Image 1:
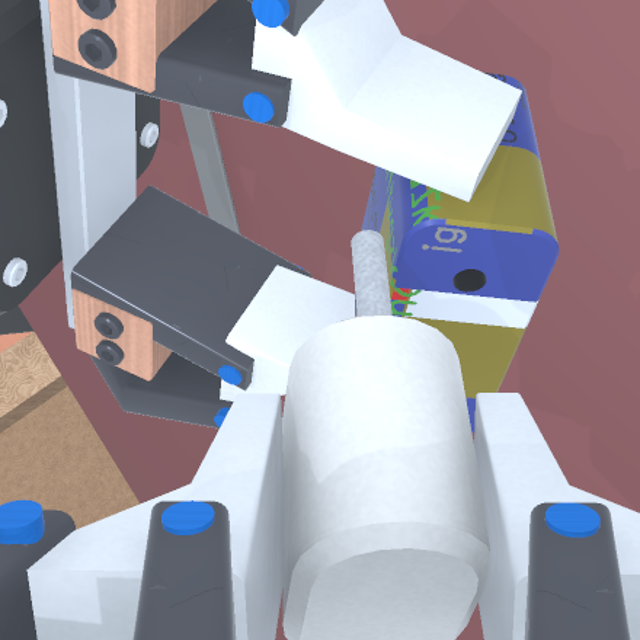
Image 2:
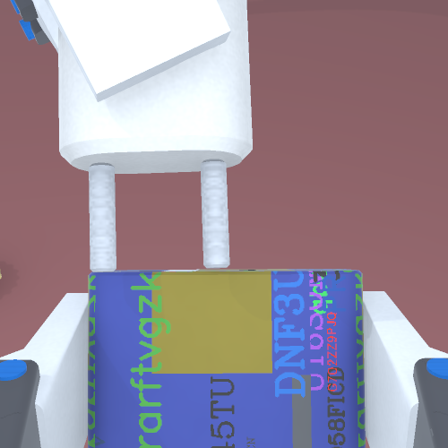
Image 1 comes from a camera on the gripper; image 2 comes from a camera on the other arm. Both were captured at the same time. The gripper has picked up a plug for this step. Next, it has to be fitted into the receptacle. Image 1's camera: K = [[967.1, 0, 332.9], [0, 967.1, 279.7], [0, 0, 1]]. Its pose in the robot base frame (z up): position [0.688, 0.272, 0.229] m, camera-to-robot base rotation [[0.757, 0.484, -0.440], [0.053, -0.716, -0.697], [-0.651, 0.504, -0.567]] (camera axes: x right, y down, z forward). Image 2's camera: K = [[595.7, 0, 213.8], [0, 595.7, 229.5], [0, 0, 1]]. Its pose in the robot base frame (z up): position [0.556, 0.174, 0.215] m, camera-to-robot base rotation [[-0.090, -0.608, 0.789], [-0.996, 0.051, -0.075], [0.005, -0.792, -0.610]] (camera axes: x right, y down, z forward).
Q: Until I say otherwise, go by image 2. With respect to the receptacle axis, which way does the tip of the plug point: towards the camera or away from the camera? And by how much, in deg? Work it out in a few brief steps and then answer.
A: If it were straight, the plug would be seen about 89° from end-on
It's seen about 92° from end-on
Its tail end leans 92 - 89 = 3° away from the camera, so its tip points towards the camera
So: Towards, 3°
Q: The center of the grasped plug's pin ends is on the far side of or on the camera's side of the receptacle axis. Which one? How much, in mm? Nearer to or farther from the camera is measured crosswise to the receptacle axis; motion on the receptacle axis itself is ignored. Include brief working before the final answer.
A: Image 2: tip at (160, 269), receptacle at (200, 270)
Image 1: tip at (357, 288), receptacle at (454, 323)
Let g be the gap along the axis, d the offset away from image 2's camera, and s the offset to the right in image 2
s ≈ -7.1 mm
In image 2 it looks 0.2 mm out along the axis: 1.0 g + 0.02 d = 0.2
In image 1 it looks -13.0 mm across the axis (right is positive): 0.98 d - 0.22 s = -13.0
Solving: g = 0.5 mm, d = -14.9 mm
So: Camera's side, 14.9 mm
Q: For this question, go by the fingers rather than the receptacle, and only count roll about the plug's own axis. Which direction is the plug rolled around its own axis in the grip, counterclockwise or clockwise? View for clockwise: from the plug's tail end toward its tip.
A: Clockwise
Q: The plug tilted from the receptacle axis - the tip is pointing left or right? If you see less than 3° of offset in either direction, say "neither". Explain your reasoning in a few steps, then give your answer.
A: Tip at (160, 269)
30 mm back along its center line: (155, 95)
If it were straight, that would be at (159, 92)
The difference has a component of 4.4 px left
At about 5.87 px/mm, that's 4.4 / 5.87 = 0.7 mm
Its tail end leans asin(0.7 / 30) = 1° that way, so its tip points right
So: neither
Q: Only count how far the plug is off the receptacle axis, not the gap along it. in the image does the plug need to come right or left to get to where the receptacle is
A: right
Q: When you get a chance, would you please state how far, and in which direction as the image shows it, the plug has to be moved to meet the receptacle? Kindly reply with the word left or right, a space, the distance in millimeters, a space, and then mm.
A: right 7.1 mm
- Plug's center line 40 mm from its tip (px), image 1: (379, 543)
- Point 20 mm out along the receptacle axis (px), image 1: (465, 437)
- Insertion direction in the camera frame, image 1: [0.01, -0.73, 0.68]
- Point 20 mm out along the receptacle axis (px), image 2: (199, 167)
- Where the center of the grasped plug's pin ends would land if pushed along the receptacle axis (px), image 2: (160, 272)
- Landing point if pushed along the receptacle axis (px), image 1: (357, 285)
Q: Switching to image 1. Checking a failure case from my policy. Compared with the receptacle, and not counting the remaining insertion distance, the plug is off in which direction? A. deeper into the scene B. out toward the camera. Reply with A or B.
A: B
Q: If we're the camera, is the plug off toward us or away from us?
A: toward us
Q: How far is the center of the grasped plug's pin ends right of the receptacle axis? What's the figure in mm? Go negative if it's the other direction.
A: -13.7
